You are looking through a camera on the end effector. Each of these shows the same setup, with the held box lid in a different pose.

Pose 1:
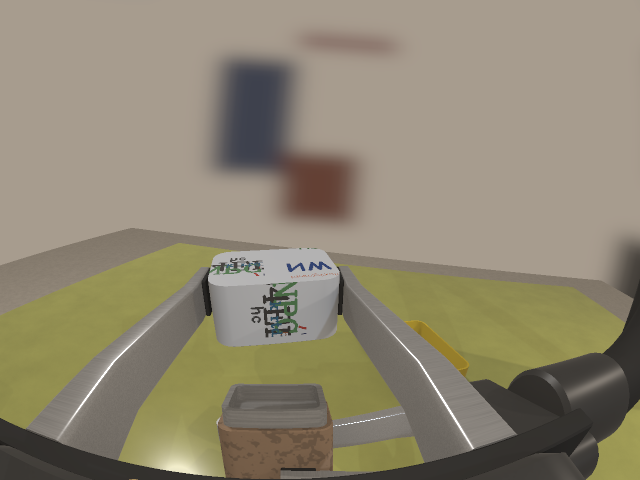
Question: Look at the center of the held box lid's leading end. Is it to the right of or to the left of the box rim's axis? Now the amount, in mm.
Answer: right, 1.1 mm
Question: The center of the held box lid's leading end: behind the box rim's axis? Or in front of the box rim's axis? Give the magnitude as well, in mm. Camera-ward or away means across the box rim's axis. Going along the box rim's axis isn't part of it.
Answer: behind, 6.2 mm
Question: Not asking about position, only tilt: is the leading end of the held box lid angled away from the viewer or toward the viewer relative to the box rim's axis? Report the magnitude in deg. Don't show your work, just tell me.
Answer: away, 22°
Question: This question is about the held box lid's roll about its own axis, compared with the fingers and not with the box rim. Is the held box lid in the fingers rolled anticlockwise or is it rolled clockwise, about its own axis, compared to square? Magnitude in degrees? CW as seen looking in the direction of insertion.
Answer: anticlockwise, 8°
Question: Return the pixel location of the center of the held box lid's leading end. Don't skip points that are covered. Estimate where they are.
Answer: (274, 319)
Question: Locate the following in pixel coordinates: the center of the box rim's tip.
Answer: (274, 396)

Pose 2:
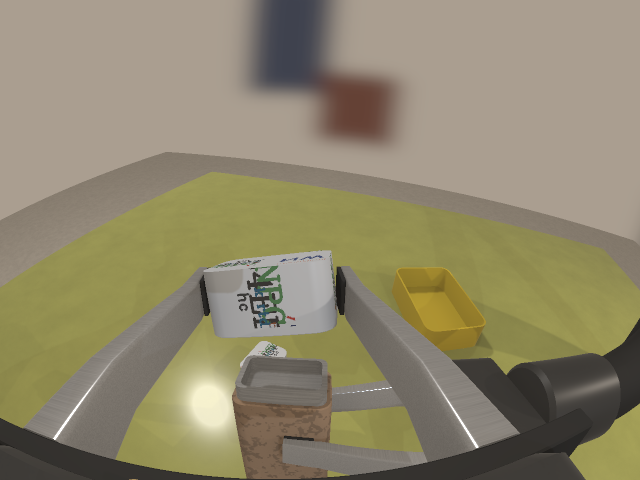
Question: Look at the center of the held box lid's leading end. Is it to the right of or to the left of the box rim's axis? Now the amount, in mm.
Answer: left, 1.2 mm
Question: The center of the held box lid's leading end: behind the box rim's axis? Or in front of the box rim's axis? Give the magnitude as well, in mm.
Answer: in front, 8.0 mm
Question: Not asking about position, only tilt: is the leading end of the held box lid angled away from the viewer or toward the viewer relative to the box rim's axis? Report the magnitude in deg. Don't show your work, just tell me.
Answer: toward, 8°
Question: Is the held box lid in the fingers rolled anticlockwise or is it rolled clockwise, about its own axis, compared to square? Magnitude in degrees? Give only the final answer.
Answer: clockwise, 10°
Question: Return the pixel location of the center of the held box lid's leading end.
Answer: (278, 320)
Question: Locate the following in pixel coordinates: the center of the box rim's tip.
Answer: (283, 372)

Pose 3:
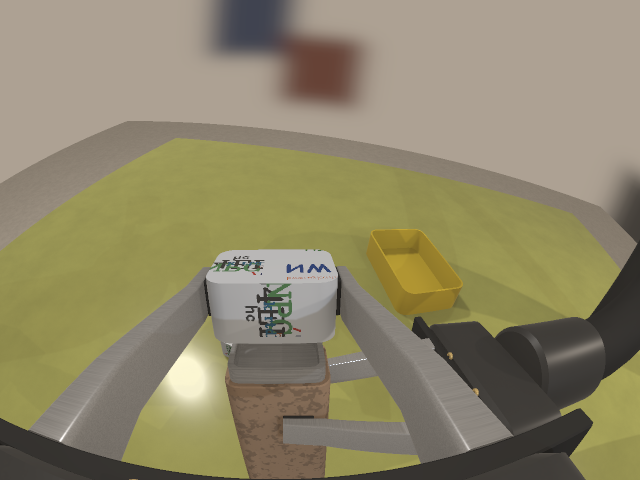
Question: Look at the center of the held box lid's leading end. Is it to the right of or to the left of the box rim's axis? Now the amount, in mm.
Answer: 0.0 mm
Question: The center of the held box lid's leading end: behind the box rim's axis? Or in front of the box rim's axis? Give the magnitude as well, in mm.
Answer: 0.0 mm
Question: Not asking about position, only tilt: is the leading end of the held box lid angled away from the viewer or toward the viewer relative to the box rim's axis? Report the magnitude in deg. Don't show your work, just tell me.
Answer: 0°
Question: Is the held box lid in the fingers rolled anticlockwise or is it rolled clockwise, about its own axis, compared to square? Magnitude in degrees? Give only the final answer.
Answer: 0°
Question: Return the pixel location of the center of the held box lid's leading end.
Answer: (275, 319)
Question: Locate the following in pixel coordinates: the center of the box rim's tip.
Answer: (276, 349)

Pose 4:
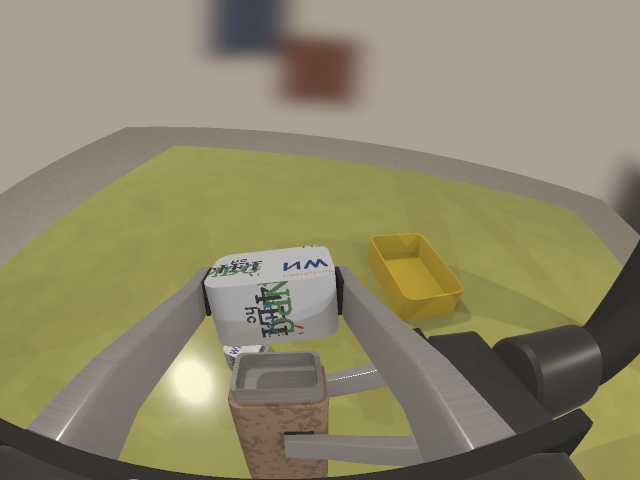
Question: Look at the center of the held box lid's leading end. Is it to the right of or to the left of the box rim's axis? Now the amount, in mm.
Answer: right, 3.2 mm
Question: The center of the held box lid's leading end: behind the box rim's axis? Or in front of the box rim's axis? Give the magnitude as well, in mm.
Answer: behind, 0.1 mm
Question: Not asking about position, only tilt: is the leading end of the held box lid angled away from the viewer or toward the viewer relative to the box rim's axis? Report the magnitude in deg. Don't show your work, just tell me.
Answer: toward, 1°
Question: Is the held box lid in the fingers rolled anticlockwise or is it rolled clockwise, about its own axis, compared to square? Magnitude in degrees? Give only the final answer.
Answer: 0°
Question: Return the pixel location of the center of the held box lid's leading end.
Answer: (278, 319)
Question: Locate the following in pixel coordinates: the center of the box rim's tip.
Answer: (276, 370)

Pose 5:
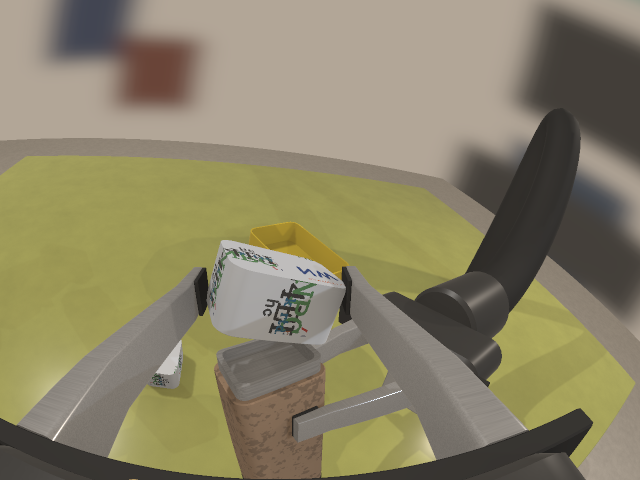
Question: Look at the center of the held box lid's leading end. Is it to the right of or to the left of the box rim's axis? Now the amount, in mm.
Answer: 0.0 mm
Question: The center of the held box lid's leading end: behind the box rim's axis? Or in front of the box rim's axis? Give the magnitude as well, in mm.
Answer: 0.0 mm
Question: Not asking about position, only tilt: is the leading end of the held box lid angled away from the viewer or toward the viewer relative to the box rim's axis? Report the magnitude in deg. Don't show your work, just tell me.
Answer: toward, 5°
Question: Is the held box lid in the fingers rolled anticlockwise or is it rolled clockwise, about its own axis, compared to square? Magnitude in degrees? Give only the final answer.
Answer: anticlockwise, 21°
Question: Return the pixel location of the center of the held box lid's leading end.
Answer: (264, 319)
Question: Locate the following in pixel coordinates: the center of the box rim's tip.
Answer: (267, 355)

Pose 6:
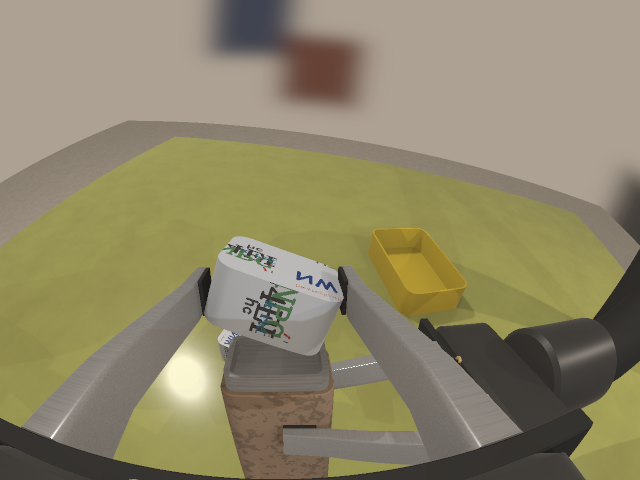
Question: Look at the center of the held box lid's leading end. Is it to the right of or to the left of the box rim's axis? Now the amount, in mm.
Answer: left, 3.6 mm
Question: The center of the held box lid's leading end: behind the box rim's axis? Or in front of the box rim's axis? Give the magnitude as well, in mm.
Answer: behind, 10.0 mm
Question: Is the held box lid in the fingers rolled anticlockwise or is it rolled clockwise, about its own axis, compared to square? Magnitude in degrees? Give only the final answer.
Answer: clockwise, 5°
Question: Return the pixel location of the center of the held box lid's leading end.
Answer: (265, 317)
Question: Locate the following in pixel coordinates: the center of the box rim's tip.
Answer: (276, 354)

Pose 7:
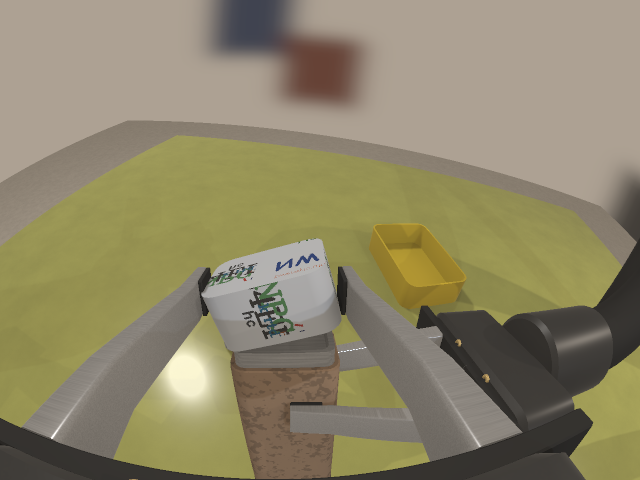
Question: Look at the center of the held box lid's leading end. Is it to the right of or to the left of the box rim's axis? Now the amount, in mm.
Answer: 0.0 mm
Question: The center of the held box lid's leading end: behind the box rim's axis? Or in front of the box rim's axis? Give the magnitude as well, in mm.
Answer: behind, 0.1 mm
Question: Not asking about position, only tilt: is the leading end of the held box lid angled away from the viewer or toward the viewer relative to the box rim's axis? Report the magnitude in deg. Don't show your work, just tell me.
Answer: 0°
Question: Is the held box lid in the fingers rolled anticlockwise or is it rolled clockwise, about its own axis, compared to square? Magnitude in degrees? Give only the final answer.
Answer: clockwise, 3°
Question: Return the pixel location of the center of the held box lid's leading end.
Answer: (283, 318)
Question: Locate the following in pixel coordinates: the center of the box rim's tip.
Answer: (284, 333)
